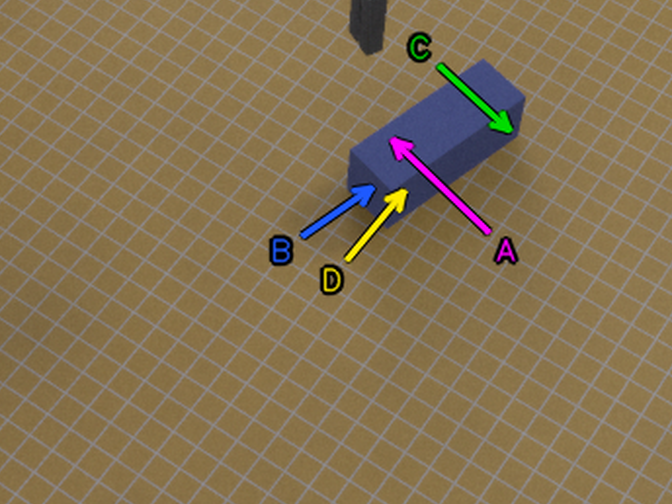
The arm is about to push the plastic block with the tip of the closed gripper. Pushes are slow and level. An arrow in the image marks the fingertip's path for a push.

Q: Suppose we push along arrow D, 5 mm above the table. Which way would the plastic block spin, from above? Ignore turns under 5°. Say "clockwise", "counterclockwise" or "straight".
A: straight
